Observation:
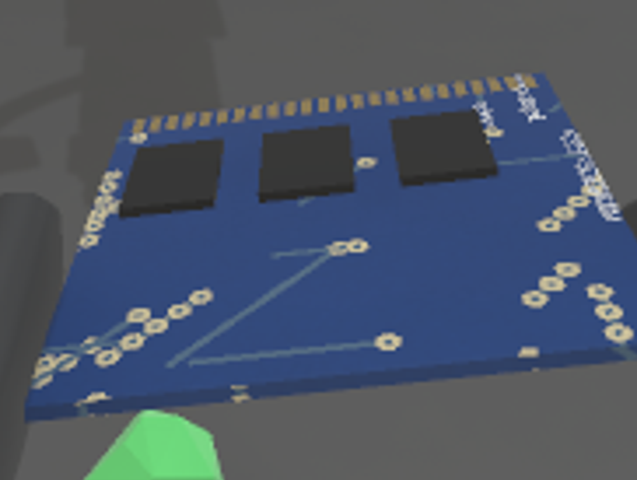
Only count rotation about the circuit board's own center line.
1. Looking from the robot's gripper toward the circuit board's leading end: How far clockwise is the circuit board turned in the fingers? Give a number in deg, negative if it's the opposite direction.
-8
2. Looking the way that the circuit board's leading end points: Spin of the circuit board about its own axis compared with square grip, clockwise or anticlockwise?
anticlockwise
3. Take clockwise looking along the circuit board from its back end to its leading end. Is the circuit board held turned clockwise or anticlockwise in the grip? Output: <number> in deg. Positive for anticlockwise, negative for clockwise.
+8
